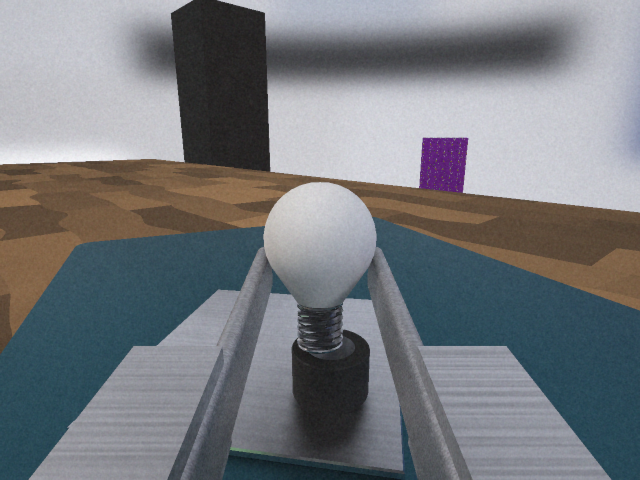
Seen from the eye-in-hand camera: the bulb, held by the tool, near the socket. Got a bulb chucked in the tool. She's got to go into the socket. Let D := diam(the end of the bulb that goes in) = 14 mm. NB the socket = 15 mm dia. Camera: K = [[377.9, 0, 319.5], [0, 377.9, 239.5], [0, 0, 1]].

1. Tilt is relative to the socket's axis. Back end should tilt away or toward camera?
toward
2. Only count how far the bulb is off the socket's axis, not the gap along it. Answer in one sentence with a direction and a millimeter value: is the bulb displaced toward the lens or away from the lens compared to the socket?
It is displaced 1.9 mm toward the lens.
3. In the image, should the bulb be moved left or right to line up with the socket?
Right
